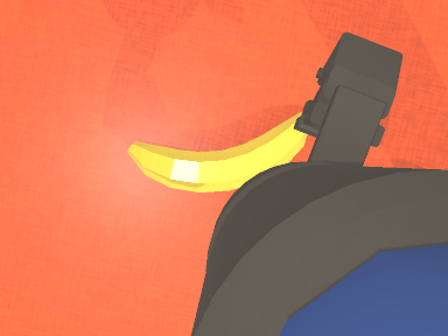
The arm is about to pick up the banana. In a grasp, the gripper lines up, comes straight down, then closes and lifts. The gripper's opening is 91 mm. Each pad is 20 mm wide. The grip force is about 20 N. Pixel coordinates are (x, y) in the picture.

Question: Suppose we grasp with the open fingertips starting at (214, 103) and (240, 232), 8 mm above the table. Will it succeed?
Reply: Yes
